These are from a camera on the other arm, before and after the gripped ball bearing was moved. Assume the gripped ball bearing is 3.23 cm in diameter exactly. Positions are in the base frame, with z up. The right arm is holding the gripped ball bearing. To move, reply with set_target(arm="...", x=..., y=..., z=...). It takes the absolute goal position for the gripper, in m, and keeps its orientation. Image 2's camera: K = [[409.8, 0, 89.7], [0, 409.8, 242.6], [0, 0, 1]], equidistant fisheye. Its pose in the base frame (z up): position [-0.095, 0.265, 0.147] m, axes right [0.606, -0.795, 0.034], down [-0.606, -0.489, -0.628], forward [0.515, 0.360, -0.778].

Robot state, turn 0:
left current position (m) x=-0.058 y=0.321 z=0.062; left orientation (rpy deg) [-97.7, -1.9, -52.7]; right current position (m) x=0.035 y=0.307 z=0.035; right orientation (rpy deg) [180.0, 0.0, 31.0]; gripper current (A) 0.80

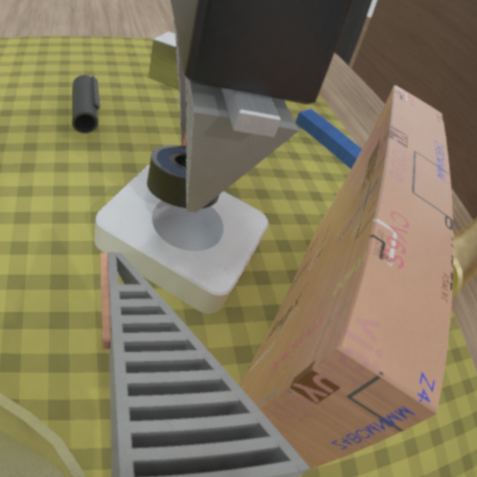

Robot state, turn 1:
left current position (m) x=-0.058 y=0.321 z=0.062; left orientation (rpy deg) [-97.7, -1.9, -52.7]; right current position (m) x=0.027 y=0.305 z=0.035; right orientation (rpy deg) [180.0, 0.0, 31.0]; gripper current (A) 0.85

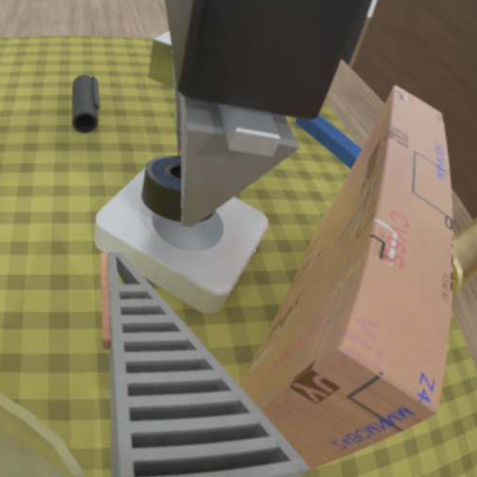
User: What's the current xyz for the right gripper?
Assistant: x=0.027 y=0.305 z=0.035
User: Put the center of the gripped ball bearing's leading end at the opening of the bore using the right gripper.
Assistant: set_target(arm="right", x=0.031, y=0.299, z=0.023)
